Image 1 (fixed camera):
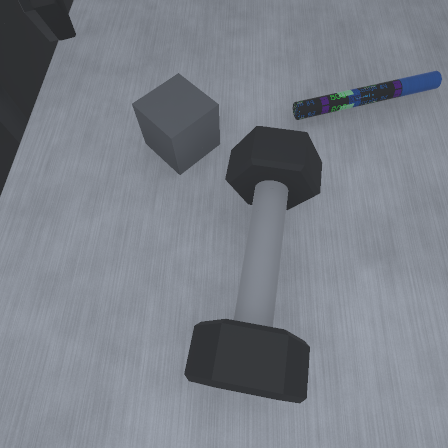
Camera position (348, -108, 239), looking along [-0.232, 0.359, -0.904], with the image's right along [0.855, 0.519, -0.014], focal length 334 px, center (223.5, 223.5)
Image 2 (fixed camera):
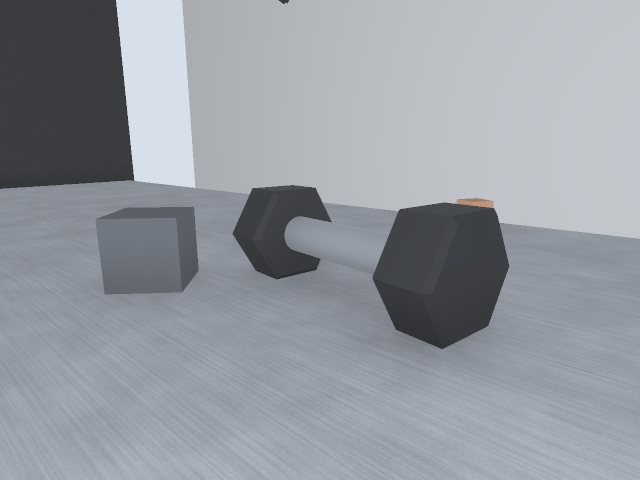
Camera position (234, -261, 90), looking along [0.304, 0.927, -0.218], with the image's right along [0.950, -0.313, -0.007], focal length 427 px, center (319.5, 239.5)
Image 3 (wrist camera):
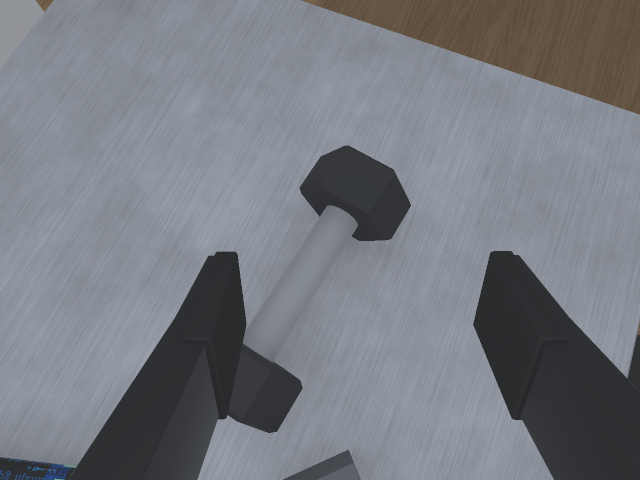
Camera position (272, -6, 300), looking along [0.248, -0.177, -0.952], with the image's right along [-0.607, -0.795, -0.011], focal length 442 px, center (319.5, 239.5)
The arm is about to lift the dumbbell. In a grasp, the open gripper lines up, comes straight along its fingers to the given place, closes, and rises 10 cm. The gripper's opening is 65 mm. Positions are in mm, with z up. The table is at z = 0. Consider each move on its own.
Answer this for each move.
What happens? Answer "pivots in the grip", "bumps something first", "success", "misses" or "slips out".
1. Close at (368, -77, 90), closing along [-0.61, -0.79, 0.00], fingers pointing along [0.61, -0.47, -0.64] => misses
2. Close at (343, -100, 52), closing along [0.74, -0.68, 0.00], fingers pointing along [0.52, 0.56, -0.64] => slips out
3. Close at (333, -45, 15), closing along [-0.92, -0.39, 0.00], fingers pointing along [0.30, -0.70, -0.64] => success
